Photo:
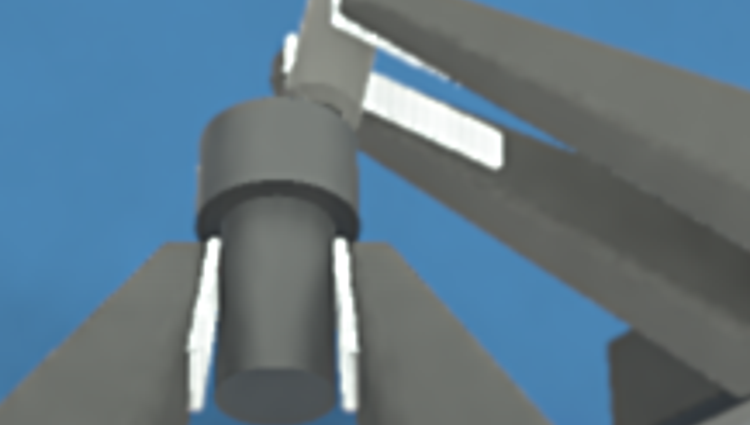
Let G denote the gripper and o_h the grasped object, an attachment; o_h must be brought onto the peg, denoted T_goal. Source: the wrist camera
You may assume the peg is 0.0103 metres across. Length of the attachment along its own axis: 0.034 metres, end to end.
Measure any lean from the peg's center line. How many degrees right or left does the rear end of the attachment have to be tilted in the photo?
11.5° left.
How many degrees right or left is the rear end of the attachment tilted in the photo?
11.5° right.
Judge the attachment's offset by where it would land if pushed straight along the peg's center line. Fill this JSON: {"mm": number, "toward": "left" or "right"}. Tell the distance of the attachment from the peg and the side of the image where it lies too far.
{"mm": 4, "toward": "left"}
